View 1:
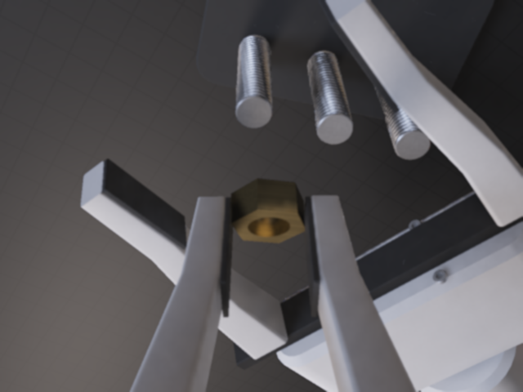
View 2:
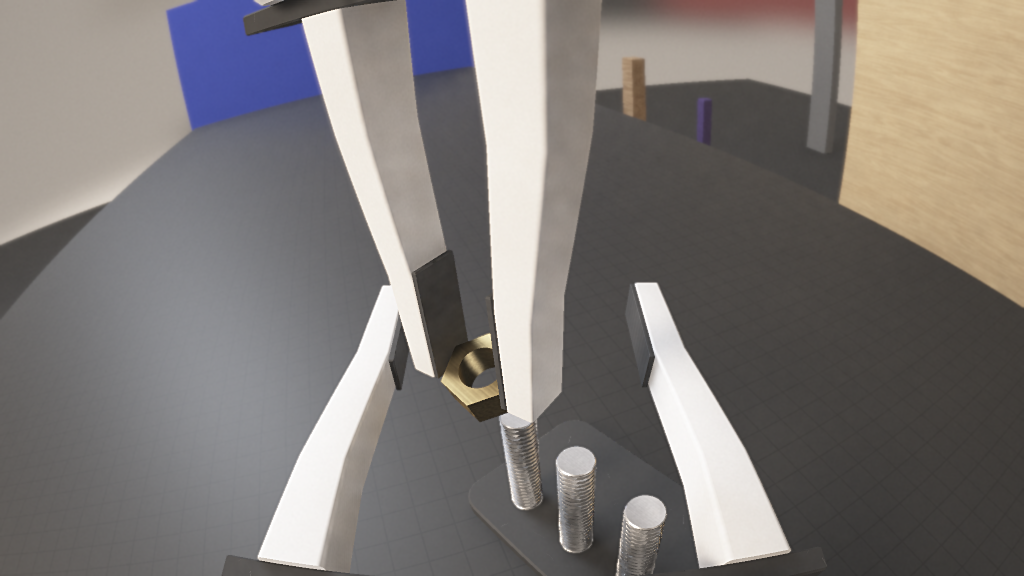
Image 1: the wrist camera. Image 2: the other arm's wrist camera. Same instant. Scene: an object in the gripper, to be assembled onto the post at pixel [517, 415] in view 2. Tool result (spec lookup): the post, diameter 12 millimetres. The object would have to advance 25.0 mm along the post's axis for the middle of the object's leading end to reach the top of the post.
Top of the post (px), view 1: (254,113)
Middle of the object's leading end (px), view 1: (267,196)
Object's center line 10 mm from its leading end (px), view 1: (269,226)
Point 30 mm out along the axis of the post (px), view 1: (253,170)
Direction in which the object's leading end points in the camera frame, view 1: [-0.03, -0.86, 0.50]
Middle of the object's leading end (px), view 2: (492,386)
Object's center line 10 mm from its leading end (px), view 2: (480,367)
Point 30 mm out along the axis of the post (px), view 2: (508,342)
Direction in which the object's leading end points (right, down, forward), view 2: [0.27, 0.63, 0.72]
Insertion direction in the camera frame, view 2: [0.09, 0.86, 0.51]
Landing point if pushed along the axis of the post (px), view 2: (502,446)
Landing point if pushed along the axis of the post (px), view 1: (266,148)
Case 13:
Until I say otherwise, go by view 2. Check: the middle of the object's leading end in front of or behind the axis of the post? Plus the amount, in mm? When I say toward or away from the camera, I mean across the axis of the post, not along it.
12.5 mm in front
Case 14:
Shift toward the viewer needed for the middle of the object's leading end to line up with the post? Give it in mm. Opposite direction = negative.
-12.5
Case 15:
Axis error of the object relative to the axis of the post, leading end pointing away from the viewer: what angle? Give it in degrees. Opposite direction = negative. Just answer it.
16
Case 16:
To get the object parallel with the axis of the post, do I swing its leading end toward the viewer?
Yes
